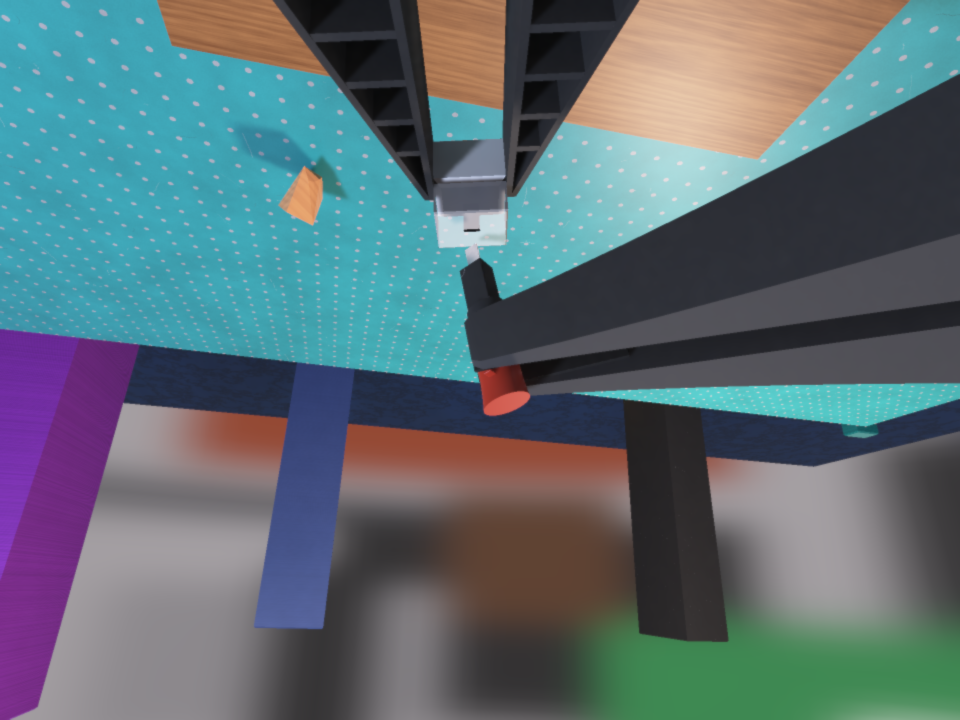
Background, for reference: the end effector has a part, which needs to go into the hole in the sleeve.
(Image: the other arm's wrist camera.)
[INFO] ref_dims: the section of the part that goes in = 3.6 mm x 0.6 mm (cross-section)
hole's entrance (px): (471, 230)
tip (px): (471, 247)
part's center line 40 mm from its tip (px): (501, 379)
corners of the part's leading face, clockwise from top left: (464, 250), (475, 242), (477, 244), (466, 251)
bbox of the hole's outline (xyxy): [463, 228, 480, 232]
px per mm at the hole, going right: 4.0
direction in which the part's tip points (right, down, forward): [-0.17, -0.82, 0.55]
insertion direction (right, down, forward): [-0.04, -0.92, 0.38]
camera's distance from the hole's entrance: 14.6 cm
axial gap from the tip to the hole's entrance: 0.0038 m
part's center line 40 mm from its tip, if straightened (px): (477, 397)
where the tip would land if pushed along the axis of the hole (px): (470, 234)
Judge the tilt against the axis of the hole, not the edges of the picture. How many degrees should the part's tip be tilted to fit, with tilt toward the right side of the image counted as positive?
7°
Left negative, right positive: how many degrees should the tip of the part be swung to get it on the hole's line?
7°
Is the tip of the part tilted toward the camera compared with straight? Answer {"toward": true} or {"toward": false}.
{"toward": false}
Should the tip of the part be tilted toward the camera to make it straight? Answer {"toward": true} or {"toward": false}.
{"toward": true}
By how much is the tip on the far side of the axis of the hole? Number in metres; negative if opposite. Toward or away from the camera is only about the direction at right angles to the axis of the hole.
+0.0017
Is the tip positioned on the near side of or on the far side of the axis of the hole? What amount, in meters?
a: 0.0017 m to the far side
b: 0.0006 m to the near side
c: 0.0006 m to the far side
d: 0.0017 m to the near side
a
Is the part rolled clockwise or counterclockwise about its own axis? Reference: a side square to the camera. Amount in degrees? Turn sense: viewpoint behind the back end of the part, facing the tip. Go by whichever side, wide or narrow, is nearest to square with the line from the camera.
Hard to tell from this view: probably between 20° counterclockwise and 48° counterclockwise. A closer look or another angle would help.
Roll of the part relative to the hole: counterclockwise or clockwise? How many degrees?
Unclear from this view: probably between 20° counterclockwise and 48° counterclockwise. A closer look or another angle would help.
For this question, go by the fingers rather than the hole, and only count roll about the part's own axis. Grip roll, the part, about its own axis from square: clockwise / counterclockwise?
counterclockwise
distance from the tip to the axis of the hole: 0.0018 m
